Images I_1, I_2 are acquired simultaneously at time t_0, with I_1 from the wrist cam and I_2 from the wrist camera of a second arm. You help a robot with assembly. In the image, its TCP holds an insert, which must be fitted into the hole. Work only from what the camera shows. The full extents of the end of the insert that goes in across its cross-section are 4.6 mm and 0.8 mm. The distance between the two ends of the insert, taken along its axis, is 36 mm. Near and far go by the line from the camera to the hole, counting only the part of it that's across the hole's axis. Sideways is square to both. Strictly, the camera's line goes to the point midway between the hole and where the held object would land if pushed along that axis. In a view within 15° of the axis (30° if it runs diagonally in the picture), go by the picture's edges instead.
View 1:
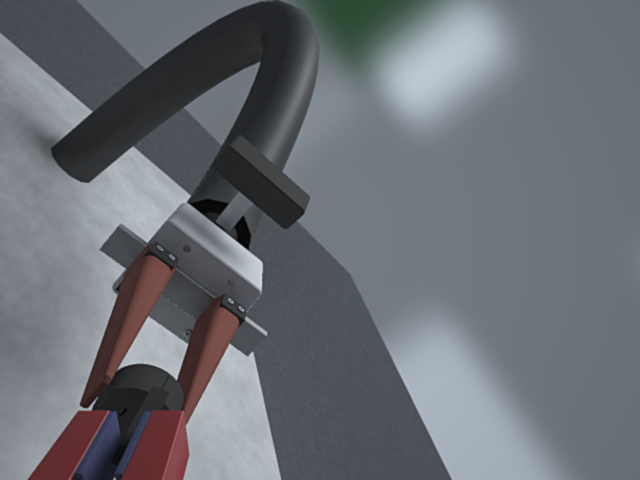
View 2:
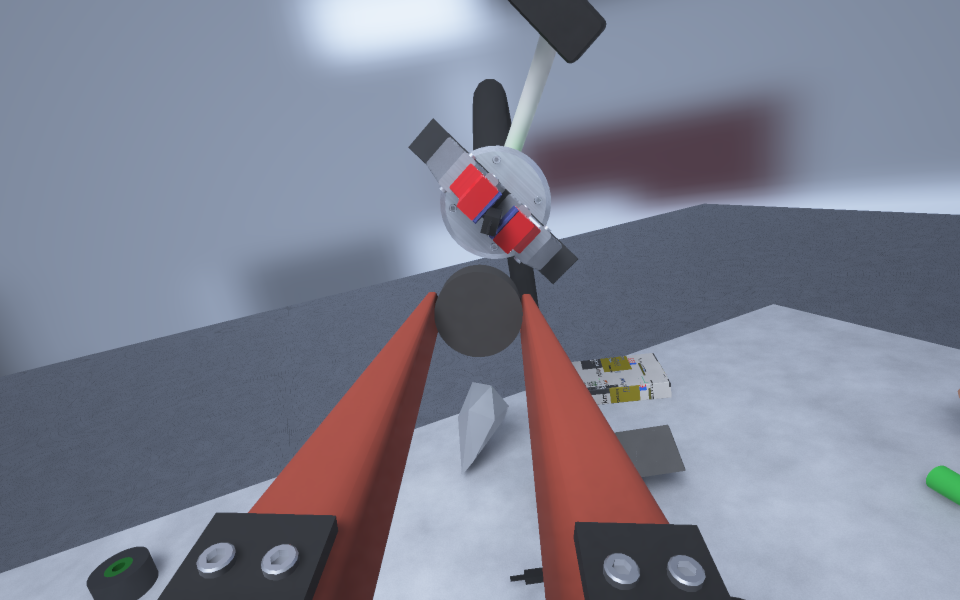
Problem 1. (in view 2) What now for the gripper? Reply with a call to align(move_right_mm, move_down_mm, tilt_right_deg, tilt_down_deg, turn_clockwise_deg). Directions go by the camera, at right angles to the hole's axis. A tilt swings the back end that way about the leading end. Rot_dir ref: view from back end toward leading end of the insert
align(2.3, 23.2, -3, 3, 14)
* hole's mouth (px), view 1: [122, 412]
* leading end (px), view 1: [166, 379]
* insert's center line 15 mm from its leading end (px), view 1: [151, 407]
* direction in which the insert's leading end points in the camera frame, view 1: [0.01, -0.29, 0.96]
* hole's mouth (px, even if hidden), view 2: [494, 295]
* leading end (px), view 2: [487, 229]
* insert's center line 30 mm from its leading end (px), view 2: [493, 218]
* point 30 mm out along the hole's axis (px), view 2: [494, 279]
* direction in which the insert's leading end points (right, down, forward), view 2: [-0.08, 0.30, -0.95]
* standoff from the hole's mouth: 2 mm
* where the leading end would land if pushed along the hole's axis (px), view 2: [487, 230]
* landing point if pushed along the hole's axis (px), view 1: [168, 376]
